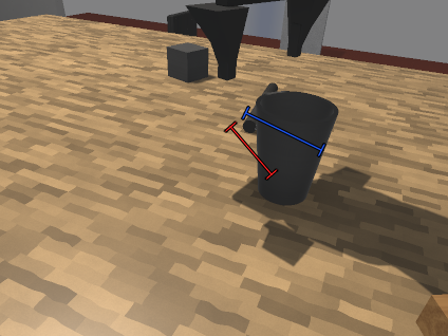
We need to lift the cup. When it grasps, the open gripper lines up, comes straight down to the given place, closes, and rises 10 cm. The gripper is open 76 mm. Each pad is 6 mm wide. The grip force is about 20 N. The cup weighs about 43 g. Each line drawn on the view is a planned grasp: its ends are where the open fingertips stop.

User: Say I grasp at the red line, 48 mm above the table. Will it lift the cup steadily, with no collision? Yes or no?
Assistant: No
